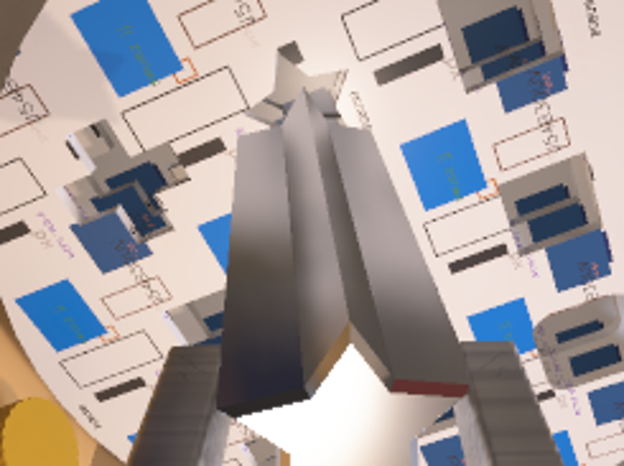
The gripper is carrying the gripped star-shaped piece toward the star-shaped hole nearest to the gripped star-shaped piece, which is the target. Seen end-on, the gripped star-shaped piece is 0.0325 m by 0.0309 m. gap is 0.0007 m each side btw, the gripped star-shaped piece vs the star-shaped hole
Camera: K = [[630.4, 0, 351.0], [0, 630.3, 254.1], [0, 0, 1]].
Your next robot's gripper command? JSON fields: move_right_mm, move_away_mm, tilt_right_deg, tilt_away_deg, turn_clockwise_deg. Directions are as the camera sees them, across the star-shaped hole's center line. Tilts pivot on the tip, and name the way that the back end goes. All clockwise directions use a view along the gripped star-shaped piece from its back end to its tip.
{"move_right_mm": -1.7, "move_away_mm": 0.9, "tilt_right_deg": -5, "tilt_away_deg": -2, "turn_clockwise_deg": -22}
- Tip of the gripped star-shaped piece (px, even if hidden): (305, 151)
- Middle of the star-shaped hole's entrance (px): (302, 109)
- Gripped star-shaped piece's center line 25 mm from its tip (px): (312, 195)
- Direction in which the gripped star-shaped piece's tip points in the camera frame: [-0.12, -0.52, 0.84]
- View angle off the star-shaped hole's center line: 16°
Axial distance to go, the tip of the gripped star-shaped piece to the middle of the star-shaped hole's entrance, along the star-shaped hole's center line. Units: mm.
Can't tell exactly from this far: probably 25 to 46 mm. A closer look would help.
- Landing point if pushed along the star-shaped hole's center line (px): (308, 106)
